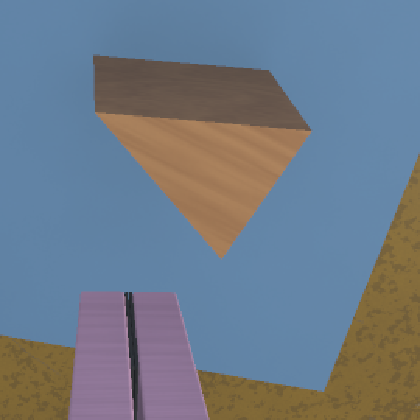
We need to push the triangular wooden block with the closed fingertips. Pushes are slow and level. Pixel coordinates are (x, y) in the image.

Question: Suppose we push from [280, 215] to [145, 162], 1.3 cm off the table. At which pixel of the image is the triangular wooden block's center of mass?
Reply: [197, 132]

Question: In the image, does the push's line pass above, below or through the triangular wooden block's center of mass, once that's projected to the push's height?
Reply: Below it

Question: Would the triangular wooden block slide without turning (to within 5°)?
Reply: No.
